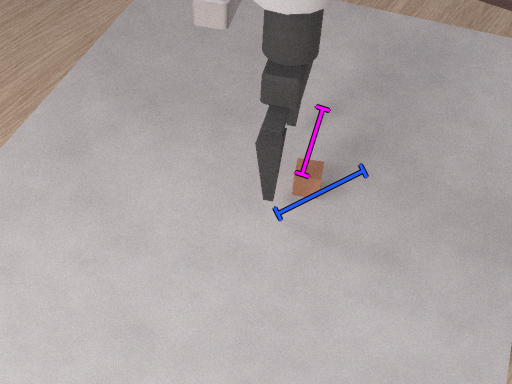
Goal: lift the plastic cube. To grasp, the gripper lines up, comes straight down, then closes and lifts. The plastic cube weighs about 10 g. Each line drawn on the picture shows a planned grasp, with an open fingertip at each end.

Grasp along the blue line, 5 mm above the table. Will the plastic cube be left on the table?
Yes
